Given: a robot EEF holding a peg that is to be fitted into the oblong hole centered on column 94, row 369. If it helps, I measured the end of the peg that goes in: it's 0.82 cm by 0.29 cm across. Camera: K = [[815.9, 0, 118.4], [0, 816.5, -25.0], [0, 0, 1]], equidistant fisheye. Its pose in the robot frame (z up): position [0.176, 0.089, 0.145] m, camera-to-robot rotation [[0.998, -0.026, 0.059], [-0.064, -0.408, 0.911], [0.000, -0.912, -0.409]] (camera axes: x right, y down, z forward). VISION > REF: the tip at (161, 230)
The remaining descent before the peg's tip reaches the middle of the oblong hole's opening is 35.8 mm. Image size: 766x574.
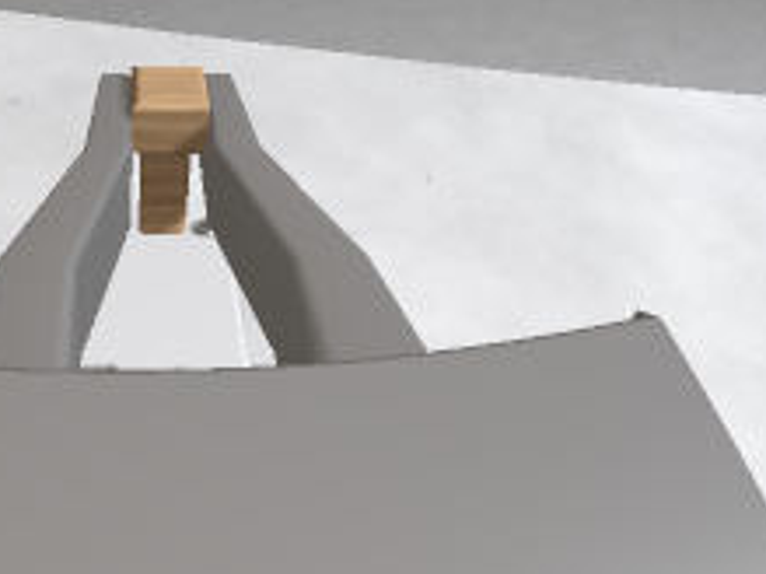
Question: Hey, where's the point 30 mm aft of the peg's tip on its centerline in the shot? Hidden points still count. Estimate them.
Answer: (169, 88)

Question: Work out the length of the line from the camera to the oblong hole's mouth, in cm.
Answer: 16.8 cm

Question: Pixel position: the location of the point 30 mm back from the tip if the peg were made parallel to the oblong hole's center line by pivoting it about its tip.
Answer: (167, 84)

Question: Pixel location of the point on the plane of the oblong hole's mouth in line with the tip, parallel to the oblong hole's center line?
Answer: (155, 358)

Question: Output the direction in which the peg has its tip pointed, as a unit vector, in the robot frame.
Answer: [-0.01, 0.04, -1.00]

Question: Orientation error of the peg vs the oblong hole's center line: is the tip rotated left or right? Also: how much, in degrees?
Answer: Left, 0.5°

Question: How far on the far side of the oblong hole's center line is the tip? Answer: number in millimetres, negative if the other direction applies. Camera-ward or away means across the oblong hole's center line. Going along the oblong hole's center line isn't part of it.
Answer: 3.1

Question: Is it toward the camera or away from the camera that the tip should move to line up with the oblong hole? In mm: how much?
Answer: Toward, 3.1 mm

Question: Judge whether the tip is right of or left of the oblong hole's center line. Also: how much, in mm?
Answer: Right, 12.2 mm

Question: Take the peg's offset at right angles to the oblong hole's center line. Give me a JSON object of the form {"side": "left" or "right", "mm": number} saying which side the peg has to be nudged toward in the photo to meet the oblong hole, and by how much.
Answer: {"side": "left", "mm": 12.2}

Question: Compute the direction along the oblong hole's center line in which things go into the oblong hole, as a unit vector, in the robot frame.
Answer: [0.00, 0.00, -1.00]

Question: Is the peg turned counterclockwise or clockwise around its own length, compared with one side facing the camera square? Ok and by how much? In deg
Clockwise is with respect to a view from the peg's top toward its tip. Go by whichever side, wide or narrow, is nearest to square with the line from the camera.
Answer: Counterclockwise, 4.6°

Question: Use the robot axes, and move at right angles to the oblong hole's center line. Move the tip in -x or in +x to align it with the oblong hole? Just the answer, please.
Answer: -x

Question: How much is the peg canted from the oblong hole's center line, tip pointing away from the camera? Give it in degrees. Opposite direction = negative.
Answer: 2.1

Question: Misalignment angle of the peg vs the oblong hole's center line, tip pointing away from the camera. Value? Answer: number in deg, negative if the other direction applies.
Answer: 2.1

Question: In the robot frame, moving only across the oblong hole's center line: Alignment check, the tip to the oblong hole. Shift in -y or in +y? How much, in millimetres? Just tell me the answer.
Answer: -y, 2.2 mm
